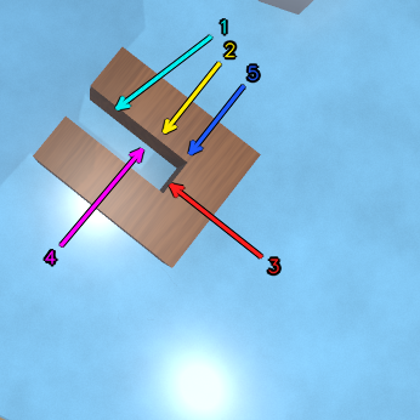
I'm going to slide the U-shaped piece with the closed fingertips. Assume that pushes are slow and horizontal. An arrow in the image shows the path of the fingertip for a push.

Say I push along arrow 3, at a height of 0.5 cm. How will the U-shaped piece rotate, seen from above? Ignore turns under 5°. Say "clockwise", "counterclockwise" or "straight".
straight
